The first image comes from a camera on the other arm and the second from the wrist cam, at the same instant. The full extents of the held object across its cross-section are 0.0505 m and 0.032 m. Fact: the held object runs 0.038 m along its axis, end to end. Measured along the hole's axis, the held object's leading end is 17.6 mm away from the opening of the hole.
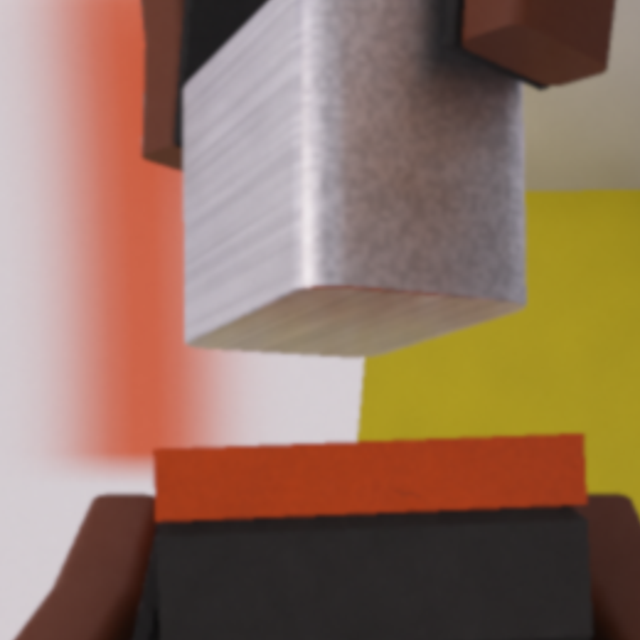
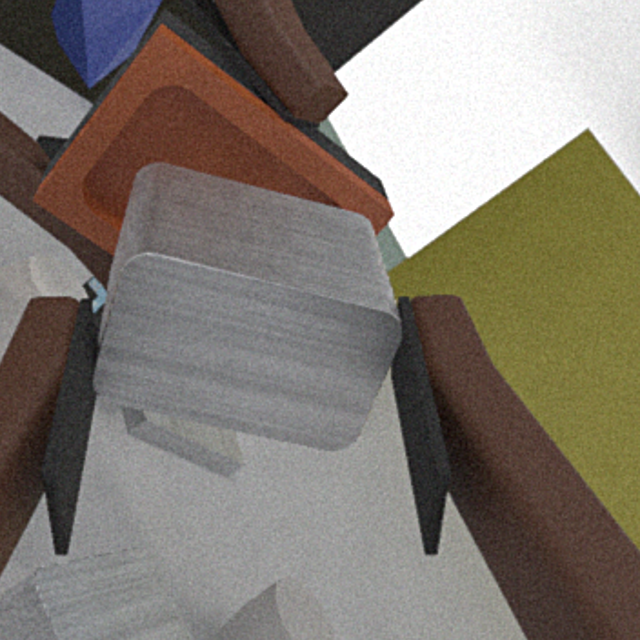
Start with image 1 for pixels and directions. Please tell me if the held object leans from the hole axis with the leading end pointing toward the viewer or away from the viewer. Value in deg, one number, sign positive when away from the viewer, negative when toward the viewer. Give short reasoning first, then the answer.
Leading end at (343, 327)
30 mm back along its center line: (341, 113)
If it were straight, that would be at (334, 110)
The difference has a component of 2.5 px away from the viewer
At about 2.09 px/mm, that's 2.5 / 2.09 = 1.2 mm
Its rear end leans asin(1.2 / 30) = 2° that way, so its leading end points toward the viewer
Final answer: -2

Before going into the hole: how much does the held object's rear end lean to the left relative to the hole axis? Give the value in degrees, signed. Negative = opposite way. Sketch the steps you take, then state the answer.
Leading end at (343, 327)
30 mm back along its center line: (341, 113)
If it were straight, that would be at (334, 110)
The difference has a component of 6.9 px to the right
At about 7.24 px/mm, that's 6.9 / 7.24 = 1.0 mm
Its rear end leans asin(1.0 / 30) = 2° that way, so its leading end points to the left
Final answer: -2

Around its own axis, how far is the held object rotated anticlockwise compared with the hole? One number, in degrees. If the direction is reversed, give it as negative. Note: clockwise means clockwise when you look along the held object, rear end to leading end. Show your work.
Across its leading end, its midline runs from (233, 319) to (445, 335)
Matched to the hole, that would run from (226, 327) to (458, 327)
So it's rolled about 22° anticlockwise
Final answer: 22

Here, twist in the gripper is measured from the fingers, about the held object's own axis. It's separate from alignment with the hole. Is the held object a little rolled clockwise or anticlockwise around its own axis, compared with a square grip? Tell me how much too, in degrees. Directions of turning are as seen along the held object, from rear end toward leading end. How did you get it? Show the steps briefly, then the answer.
Across its leading end, its midline runs from (233, 319) to (445, 335)
Square in the fingers, that would run from (250, 314) to (425, 339)
So it's rolled about 17° clockwise
Final answer: 17° clockwise

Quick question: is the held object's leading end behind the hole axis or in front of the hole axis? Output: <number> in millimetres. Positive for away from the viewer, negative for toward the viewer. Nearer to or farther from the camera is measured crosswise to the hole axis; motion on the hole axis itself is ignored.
6.2

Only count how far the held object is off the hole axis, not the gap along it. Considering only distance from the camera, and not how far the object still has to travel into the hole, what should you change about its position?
Move it closer to the camera
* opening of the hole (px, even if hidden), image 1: (355, 453)
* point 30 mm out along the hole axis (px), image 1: (346, 228)
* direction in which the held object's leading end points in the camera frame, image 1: [0.01, 1.00, -0.06]
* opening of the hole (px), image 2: (215, 208)
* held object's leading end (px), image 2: (240, 255)
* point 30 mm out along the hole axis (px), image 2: (214, 267)
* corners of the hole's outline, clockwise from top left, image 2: (165, 71), (359, 219), (259, 328), (69, 196)
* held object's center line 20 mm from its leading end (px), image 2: (243, 305)
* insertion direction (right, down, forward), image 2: [-0.01, -0.47, 0.88]
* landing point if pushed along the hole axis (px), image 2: (239, 222)
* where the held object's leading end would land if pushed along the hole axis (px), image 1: (348, 455)
